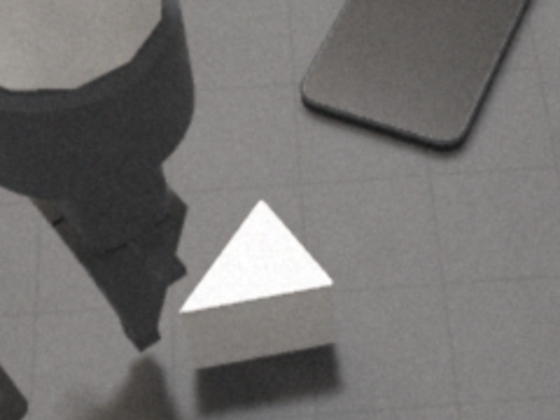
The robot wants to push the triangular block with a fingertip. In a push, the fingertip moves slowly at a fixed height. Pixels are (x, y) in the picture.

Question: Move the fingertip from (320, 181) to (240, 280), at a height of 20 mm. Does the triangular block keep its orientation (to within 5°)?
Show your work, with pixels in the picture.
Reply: In the picture, it goes mostly down.
The center of mass is at (262, 295).
The push's line passes left of the center of mass.
Pushing down, left of the center of mass, turns it counterclockwise.
Answer: No.
